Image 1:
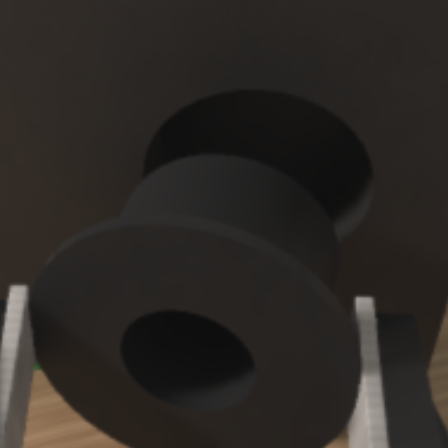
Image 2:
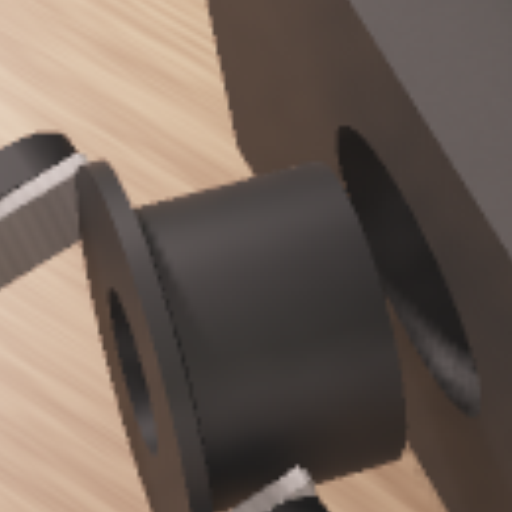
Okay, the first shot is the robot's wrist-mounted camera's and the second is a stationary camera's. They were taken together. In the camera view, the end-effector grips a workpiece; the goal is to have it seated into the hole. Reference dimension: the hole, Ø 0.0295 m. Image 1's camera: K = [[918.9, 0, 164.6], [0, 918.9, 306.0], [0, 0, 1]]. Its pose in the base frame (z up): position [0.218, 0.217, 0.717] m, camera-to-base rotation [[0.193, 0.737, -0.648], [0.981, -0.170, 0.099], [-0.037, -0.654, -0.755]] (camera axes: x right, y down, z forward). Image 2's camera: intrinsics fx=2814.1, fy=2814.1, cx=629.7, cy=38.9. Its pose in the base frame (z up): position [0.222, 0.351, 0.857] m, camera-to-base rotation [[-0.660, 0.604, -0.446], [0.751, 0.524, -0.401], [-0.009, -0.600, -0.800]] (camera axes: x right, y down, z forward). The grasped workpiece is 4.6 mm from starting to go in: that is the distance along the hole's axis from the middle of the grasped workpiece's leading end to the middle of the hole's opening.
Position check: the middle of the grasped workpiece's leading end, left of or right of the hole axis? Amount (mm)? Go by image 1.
2.5 mm left
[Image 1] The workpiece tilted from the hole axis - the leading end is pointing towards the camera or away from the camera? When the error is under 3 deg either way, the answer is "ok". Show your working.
If it were straight, the workpiece would be seen about 46° from end-on
It's seen about 40° from end-on
Its back end leans 46 - 40 = 6° towards the camera, so its leading end points away from the camera
=> away
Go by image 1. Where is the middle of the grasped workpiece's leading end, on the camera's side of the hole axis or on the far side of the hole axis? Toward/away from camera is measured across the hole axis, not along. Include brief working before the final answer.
Image 1: leading end at (228, 249), hole at (256, 185)
Image 2: leading end at (355, 310), hole at (407, 271)
Let g be the gap along the axis, d the offset away from image 1's camera, and s the offset to the right in image 1
s ≈ -2.5 mm
In image 1 it looks 8.7 mm out along the axis: 0.66 g + 0.75 d + 0.01 s = 8.7
In image 2 it looks 5.9 mm out along the axis: 0.98 g + 0.16 d - 0.08 s = 5.9
Solving: g = 4.6 mm, d = 7.6 mm
=> far side
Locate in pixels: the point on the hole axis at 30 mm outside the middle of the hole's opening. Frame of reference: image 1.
(233, 371)
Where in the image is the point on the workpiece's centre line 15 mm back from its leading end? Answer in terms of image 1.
(200, 325)
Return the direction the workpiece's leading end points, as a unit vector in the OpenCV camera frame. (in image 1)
[0.27, -0.66, 0.70]
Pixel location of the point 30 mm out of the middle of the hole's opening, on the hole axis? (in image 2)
(104, 412)
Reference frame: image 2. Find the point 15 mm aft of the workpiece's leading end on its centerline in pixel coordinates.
(200, 353)
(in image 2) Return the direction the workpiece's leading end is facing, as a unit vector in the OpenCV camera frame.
[0.92, -0.23, 0.31]
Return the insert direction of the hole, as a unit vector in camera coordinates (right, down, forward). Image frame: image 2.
[0.87, -0.39, 0.29]
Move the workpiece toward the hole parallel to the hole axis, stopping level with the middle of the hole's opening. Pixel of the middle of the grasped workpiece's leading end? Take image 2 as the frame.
(398, 290)
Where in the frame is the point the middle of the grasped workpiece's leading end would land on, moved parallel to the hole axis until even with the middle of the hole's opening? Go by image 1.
(231, 225)
